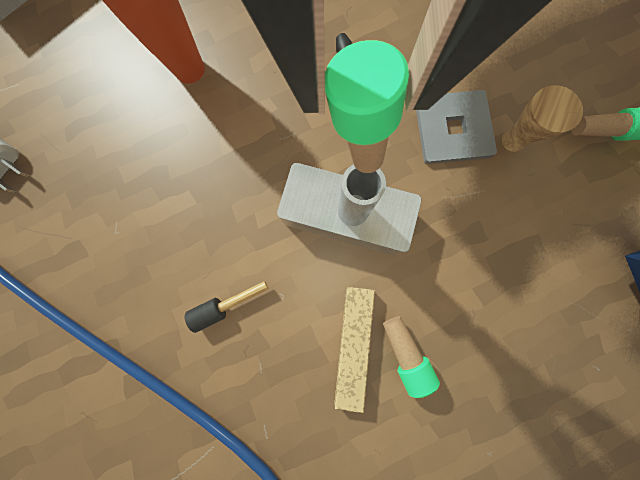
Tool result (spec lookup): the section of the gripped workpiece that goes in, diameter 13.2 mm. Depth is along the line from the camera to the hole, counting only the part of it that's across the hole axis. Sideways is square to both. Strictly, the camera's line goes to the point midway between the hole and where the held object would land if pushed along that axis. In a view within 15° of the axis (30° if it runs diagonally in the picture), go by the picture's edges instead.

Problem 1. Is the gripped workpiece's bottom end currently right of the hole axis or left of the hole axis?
left
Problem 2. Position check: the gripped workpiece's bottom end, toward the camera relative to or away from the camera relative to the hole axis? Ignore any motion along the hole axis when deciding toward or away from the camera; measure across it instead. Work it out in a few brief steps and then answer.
Bottom at (368, 158), hole at (363, 183)
Gap along the axis ≈ 12.9 mm
Pushed straight in, it lands at (363, 171)
Its miss has a component of 10.7 px away from the camera
Scale that way ≈ 2.44 px/mm
Offset = 10.7 / 2.44 = 4.4 mm
Answer: away
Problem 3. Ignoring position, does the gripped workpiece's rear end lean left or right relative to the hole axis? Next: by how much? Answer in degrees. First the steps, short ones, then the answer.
Bottom at (368, 158)
30 mm back along its center line: (366, 104)
If it were straight, that would be at (384, 109)
The difference has a component of 19.4 px left
At about 3.98 px/mm, that's 19.4 / 3.98 = 4.9 mm
Its rear end leans asin(4.9 / 30) = 9° that way, so its bottom points right
Answer: 9° left
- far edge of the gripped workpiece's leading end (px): (373, 144)
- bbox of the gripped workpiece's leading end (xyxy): [352, 144, 383, 173]
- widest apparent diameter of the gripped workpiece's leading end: 31 px
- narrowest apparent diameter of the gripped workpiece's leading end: 28 px
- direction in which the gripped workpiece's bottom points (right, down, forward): [0.18, 0.18, 0.97]
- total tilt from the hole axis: 9°
